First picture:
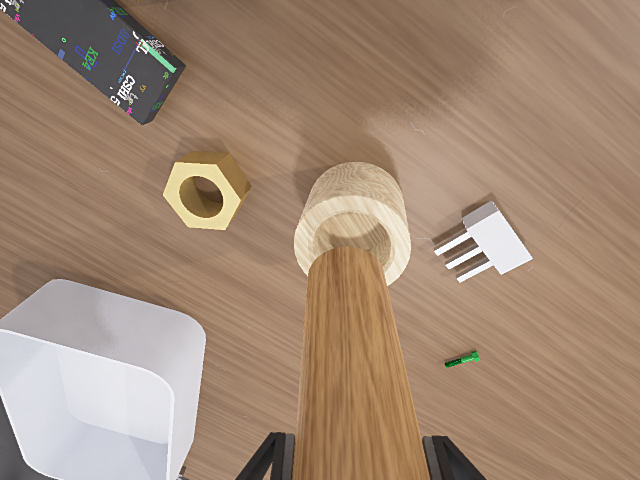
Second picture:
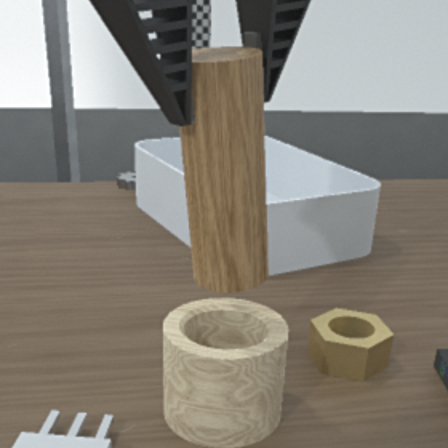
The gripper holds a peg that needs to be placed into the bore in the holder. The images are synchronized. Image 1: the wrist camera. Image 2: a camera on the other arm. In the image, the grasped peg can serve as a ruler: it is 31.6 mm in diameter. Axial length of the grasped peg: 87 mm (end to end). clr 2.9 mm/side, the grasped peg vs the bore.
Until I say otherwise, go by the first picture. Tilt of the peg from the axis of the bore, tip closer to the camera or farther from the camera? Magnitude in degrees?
Closer, 1°

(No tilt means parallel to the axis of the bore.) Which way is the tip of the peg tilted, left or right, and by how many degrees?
Left, 6 degrees

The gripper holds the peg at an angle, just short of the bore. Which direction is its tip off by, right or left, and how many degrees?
Left, 6 degrees

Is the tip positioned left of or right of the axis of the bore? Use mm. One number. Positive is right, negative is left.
-0.8

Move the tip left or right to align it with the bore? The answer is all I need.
Right

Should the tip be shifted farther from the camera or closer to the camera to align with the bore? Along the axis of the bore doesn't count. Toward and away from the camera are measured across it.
Farther

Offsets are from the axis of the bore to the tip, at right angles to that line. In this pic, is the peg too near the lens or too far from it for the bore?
Too near
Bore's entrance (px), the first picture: [350, 249]
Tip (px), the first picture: [345, 278]
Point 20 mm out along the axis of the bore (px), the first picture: [348, 274]
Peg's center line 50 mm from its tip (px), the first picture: [353, 384]
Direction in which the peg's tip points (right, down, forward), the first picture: [0.02, -0.53, 0.85]
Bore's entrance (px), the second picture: [225, 325]
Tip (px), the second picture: [231, 274]
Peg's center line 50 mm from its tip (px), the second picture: [223, 157]
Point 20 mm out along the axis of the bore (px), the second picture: [227, 284]
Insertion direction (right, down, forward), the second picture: [-0.05, 0.88, 0.47]
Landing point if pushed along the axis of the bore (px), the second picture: [229, 325]
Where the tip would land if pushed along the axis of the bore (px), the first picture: [349, 247]
